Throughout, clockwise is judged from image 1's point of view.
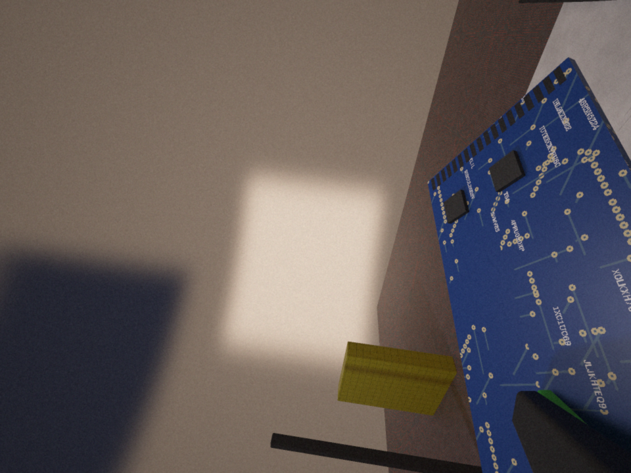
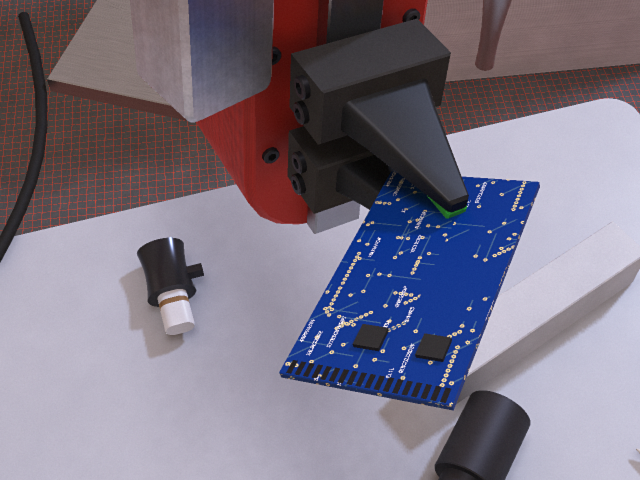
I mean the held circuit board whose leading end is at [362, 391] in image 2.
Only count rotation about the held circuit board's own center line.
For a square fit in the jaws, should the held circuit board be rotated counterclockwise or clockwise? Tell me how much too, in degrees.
counterclockwise, 18.2°
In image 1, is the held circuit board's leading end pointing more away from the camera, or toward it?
away
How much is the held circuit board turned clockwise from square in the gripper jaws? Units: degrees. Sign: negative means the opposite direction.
18.2
